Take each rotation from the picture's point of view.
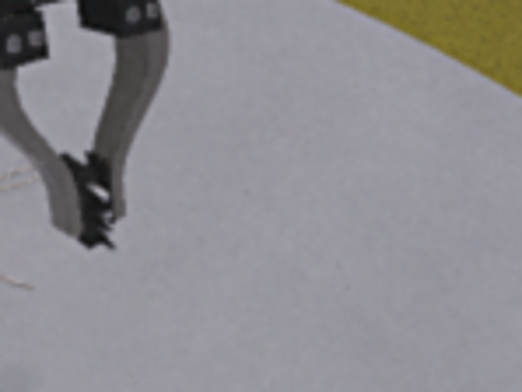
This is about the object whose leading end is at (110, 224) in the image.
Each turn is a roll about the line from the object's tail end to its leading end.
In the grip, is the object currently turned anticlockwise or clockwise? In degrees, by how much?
anticlockwise, 7°

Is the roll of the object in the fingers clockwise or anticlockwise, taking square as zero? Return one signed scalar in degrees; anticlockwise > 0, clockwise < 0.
+7
